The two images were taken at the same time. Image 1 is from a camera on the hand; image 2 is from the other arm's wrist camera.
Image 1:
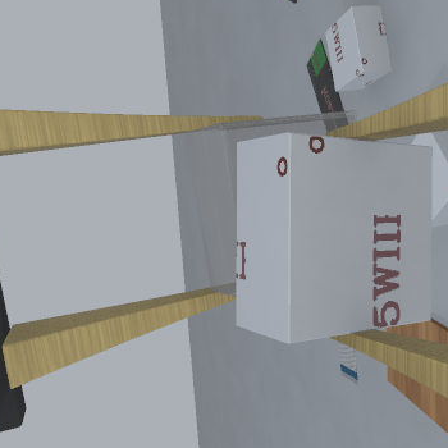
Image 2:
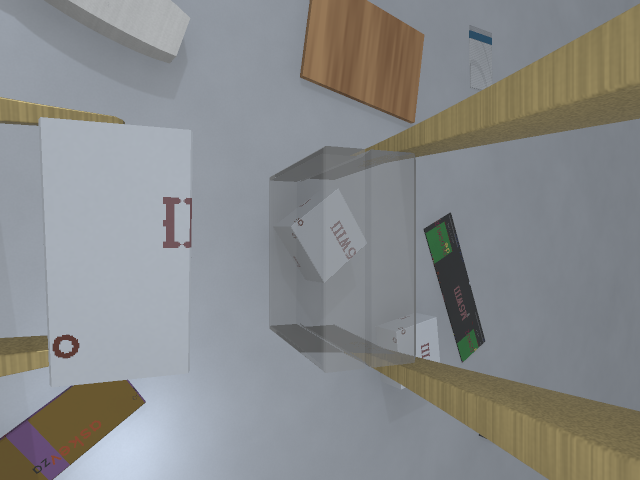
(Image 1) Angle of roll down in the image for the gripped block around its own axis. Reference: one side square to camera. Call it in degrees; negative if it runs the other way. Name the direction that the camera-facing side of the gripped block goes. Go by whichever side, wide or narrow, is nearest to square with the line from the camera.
4
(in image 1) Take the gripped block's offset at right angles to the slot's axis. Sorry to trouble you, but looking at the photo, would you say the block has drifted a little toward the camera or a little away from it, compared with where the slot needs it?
toward
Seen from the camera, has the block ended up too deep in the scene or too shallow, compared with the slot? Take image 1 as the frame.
Too shallow
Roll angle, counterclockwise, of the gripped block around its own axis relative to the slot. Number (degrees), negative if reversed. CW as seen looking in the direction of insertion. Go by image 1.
-10
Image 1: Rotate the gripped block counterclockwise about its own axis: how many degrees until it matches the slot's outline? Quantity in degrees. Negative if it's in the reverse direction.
10
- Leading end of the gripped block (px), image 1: (309,232)
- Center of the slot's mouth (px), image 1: (305,198)
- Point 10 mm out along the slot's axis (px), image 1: (327,198)
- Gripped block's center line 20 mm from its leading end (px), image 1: (367,235)
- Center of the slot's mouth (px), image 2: (291,255)
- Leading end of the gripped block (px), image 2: (184,236)
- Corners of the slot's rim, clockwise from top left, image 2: (270,180), (321,153), (321,364), (270,325)
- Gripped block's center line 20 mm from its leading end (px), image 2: (69,236)
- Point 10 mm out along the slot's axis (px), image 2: (254,256)
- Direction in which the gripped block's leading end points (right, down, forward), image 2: [0.94, 0.00, 0.35]
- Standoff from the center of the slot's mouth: 28 mm
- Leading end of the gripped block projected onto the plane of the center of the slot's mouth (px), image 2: (318,237)
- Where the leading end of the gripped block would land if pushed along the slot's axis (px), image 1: (247,228)
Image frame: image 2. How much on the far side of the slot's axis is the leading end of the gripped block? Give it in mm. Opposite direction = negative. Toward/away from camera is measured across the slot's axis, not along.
-21
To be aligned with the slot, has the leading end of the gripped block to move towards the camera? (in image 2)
No
